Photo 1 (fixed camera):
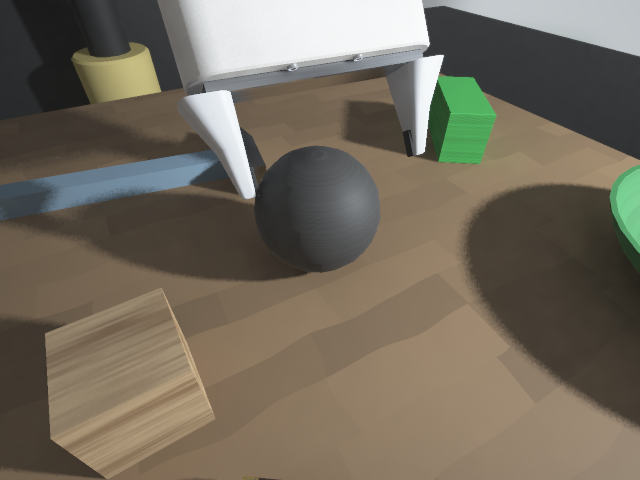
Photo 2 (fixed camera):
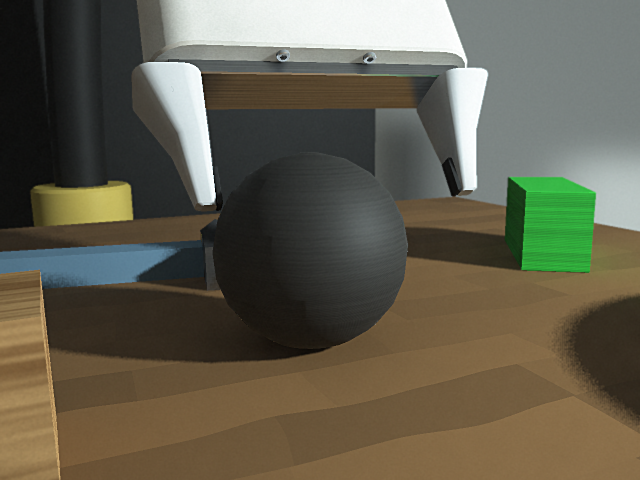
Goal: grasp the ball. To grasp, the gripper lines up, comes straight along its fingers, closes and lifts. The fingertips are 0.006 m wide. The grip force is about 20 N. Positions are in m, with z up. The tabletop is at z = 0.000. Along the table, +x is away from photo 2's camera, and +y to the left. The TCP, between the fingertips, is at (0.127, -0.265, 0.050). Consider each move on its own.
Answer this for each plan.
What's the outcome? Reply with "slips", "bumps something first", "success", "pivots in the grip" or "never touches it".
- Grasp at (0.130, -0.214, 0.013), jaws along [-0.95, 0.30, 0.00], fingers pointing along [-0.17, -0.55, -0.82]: never touches it
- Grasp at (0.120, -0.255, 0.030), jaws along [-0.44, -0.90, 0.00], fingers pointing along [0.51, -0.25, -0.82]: success
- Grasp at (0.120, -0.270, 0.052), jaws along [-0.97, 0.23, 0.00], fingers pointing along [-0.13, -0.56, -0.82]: slips
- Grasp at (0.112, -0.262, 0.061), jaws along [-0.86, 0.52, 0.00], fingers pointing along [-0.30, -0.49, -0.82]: slips
